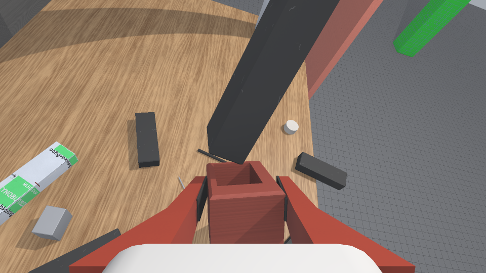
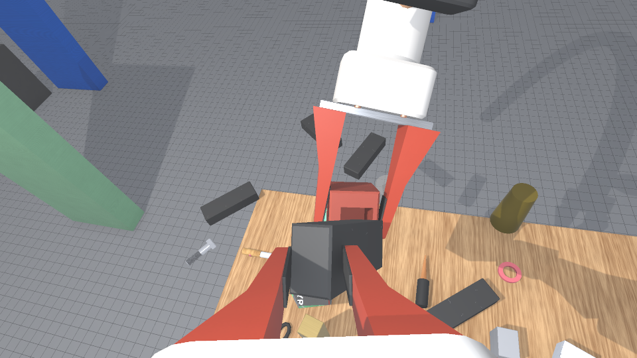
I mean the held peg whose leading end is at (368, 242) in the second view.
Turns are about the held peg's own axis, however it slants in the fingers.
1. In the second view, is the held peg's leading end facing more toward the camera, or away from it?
Away
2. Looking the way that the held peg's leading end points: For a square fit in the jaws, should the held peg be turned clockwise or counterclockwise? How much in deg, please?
Counterclockwise, 4°
